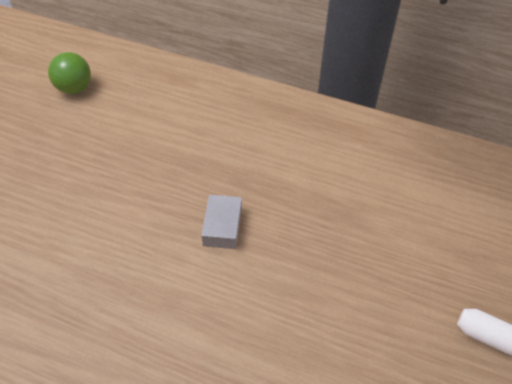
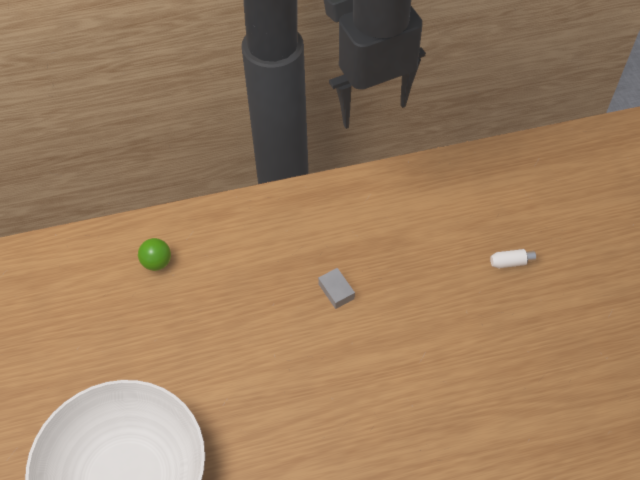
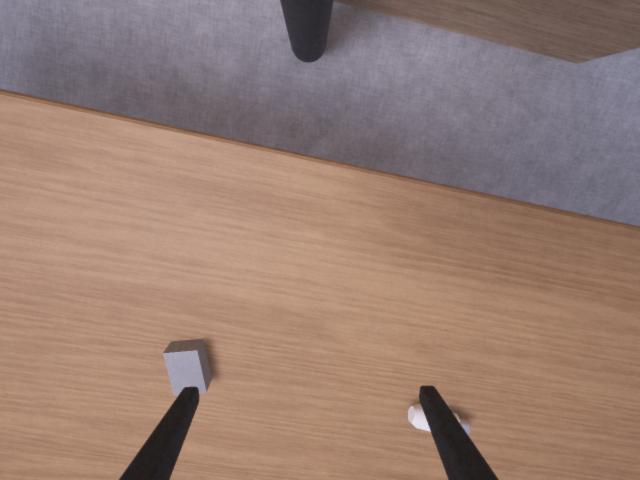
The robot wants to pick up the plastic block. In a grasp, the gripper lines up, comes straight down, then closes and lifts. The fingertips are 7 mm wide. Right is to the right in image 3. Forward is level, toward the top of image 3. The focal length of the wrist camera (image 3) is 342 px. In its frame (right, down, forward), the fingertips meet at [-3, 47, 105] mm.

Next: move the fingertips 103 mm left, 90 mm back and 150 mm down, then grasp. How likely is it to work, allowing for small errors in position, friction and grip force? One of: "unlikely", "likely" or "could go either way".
likely

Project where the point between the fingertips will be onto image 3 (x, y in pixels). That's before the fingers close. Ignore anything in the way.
[182, 351]

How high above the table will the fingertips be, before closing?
9 mm

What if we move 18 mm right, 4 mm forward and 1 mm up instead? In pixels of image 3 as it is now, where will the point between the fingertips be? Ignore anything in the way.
[368, 385]

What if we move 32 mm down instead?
[310, 334]
